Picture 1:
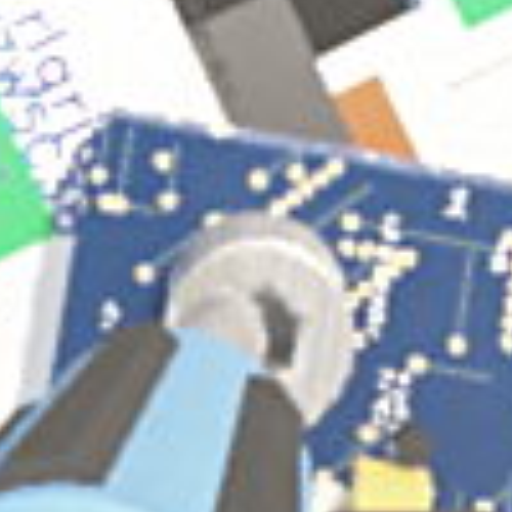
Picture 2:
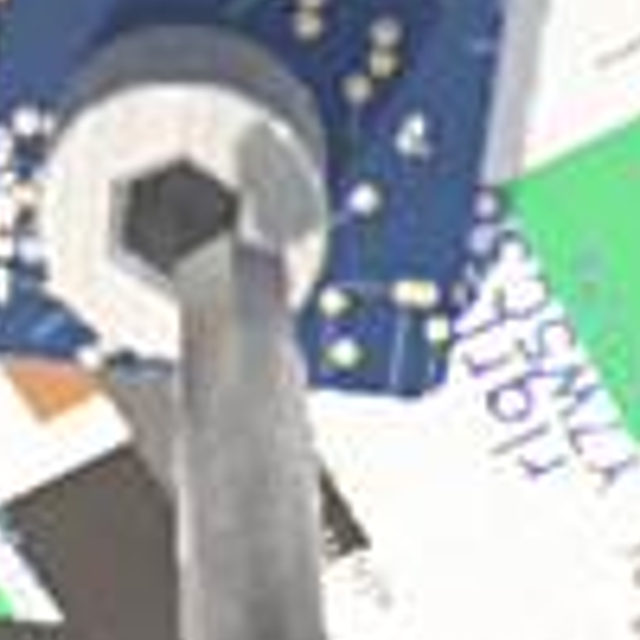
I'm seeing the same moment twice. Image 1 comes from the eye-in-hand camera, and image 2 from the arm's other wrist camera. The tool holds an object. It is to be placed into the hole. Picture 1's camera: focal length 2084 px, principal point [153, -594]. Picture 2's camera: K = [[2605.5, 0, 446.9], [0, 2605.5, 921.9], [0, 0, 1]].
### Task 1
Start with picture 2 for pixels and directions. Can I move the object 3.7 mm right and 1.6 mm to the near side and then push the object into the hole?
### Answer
No. That move goes the wrong way. Swing the object's rear end 4° left and 11° to the near side, pivoting on its tip. Turn it 10° clockwise, as seen from its rear end. Move the object 3.7 mm left and 1.6 mm to the near side. Then push it straight in.
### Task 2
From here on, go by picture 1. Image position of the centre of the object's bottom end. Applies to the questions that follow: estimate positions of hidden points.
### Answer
[226, 329]
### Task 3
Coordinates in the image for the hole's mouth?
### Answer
[259, 339]
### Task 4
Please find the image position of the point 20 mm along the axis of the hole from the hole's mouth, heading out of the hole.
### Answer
[264, 409]
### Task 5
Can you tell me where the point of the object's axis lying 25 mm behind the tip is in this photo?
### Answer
[214, 359]
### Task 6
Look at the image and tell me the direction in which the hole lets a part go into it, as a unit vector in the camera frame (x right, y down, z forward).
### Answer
[0.03, 0.12, 0.99]
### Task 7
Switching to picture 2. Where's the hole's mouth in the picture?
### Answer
[181, 227]
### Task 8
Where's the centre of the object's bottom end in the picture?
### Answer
[234, 282]
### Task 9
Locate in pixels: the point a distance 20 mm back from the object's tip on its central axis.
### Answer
[247, 478]
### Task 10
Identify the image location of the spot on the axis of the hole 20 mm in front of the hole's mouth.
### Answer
[168, 362]
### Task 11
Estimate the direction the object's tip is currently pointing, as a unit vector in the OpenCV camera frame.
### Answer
[-0.09, -0.75, 0.65]
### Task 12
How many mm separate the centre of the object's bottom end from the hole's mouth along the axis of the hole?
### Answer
4.1 mm
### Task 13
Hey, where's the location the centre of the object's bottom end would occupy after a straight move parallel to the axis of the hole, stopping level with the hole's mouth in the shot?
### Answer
[235, 256]
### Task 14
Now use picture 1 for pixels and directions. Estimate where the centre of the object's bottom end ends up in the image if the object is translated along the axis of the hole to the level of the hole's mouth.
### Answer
[225, 316]
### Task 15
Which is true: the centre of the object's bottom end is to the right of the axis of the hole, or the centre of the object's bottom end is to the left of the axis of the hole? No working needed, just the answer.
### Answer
Left
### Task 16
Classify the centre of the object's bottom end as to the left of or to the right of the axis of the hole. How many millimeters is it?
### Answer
3.3 mm left
